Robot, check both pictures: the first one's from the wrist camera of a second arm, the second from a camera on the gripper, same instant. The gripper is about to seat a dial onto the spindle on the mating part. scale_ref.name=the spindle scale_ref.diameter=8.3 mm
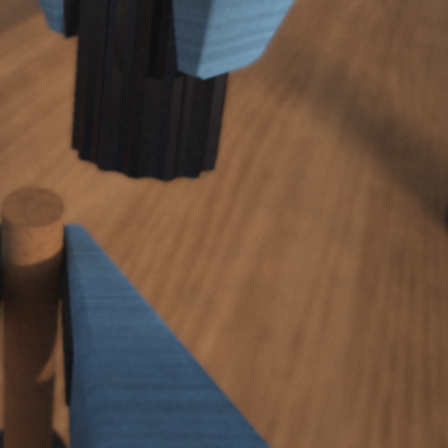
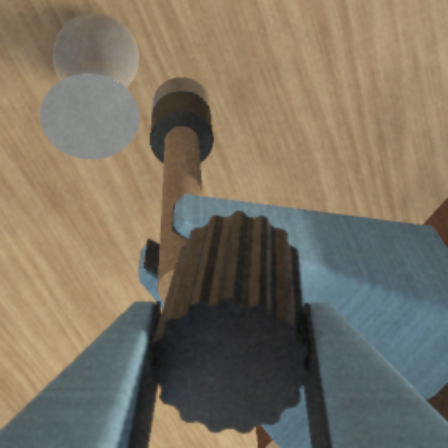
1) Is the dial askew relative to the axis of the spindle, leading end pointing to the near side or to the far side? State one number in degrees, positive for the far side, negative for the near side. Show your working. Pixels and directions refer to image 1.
If it were straight, the dial would be seen about 59° from end-on
It's seen about 69° from end-on
Its tail end leans 69 - 59 = 10° to the far side, so its leading end points to the near side
Answer: -10
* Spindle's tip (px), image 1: (32, 205)
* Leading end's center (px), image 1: (142, 150)
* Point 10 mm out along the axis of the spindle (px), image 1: (34, 139)
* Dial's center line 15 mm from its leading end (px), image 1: (153, 27)
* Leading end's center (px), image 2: (239, 267)
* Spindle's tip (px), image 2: (183, 288)
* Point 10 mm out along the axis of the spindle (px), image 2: (184, 332)
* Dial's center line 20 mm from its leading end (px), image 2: (230, 359)
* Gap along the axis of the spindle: 9.1 mm
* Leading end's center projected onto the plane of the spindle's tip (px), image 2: (233, 231)
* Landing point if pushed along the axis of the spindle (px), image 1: (134, 210)
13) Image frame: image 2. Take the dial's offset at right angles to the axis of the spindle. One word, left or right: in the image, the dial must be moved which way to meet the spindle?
left
